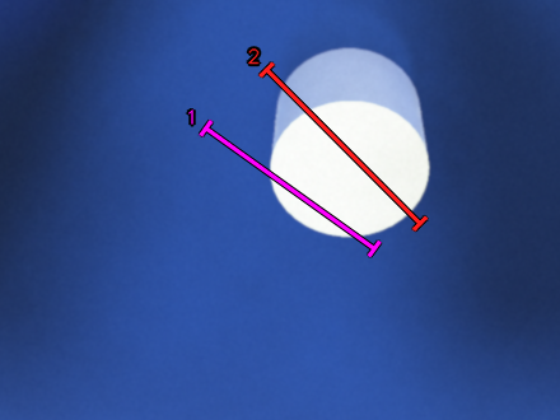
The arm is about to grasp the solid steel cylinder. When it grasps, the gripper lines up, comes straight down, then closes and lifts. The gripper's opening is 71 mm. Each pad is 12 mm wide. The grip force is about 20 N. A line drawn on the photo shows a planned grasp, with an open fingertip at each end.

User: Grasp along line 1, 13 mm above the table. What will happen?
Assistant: A finger catches its edge, and pushes it aside.
